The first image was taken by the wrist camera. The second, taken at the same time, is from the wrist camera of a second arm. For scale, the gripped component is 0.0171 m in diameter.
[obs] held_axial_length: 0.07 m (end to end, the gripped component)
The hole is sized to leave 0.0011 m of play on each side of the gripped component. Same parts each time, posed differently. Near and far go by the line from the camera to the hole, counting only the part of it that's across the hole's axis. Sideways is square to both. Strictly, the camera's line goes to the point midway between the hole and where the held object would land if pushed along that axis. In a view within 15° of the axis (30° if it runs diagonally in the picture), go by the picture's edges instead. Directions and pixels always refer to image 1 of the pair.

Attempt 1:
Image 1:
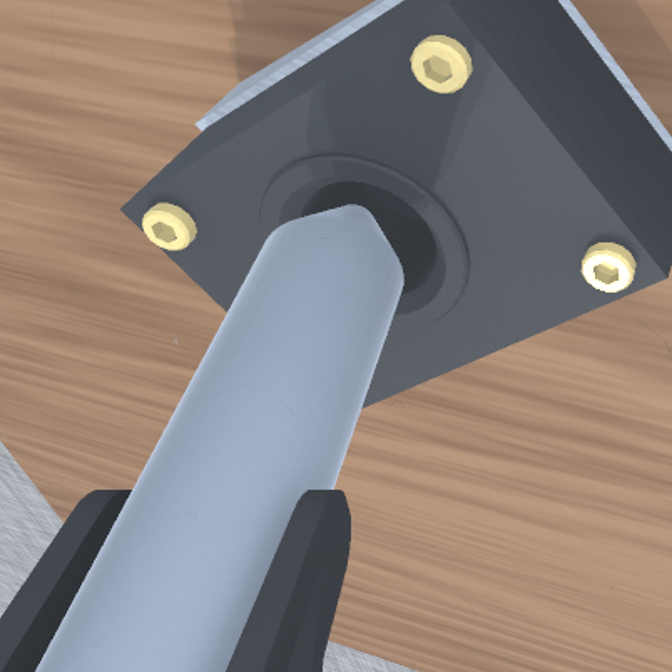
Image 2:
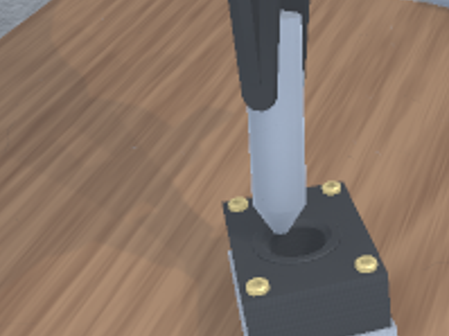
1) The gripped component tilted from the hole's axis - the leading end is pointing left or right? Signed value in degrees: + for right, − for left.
-8
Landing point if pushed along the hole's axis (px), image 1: (359, 214)

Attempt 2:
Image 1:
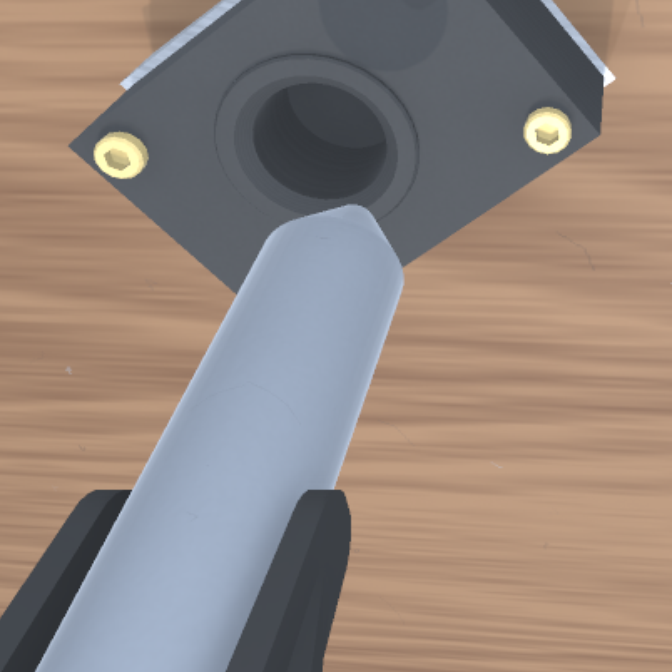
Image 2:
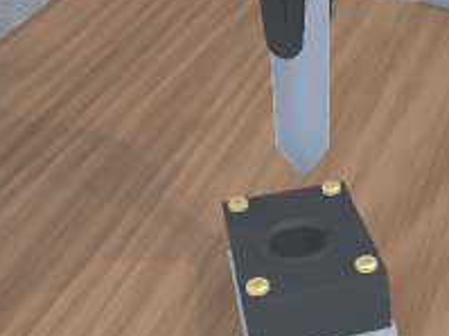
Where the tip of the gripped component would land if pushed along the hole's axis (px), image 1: (388, 148)

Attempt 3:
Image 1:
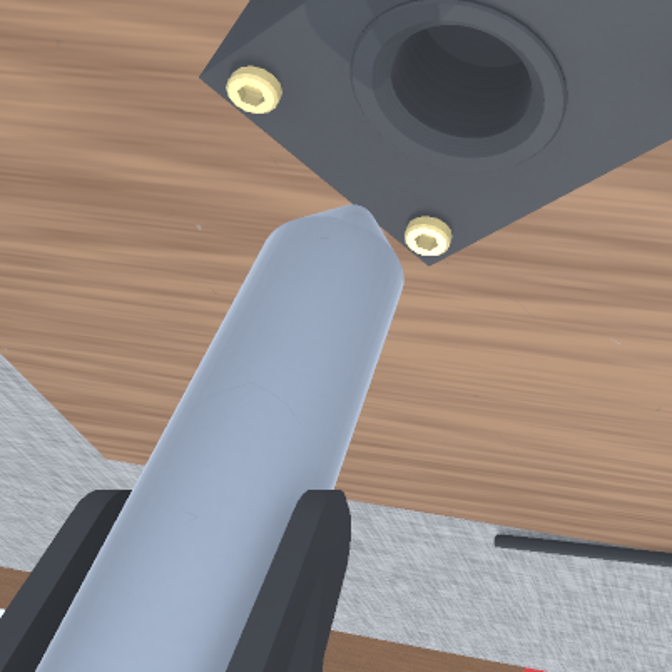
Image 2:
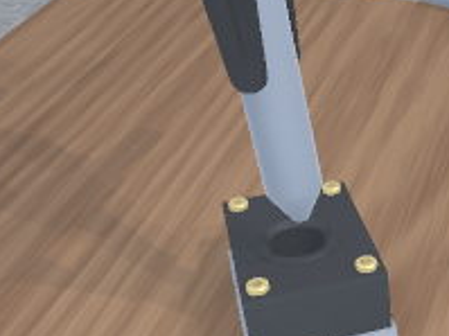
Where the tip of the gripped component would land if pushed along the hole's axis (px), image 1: (386, 142)

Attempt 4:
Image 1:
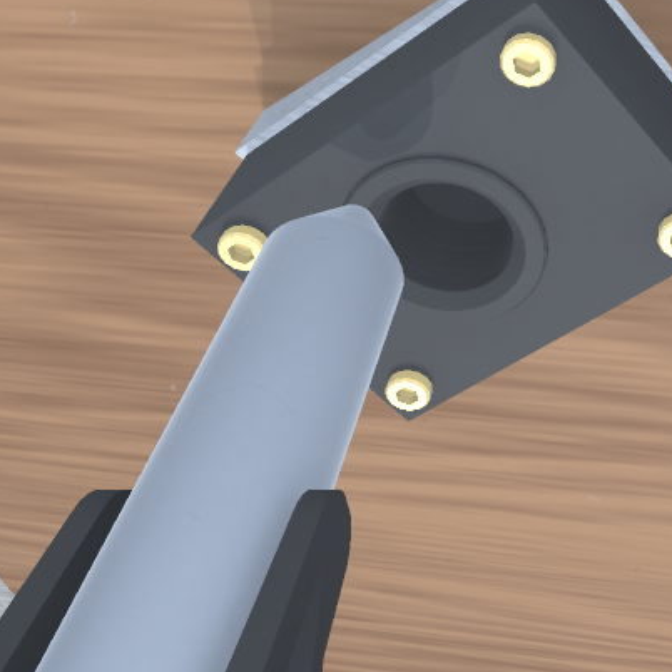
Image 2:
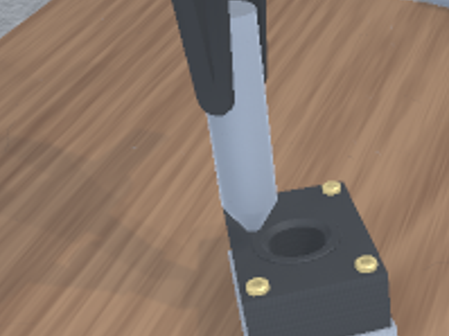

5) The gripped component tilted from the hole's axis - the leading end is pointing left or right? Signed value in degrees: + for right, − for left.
-1
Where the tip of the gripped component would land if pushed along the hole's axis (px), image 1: (370, 187)
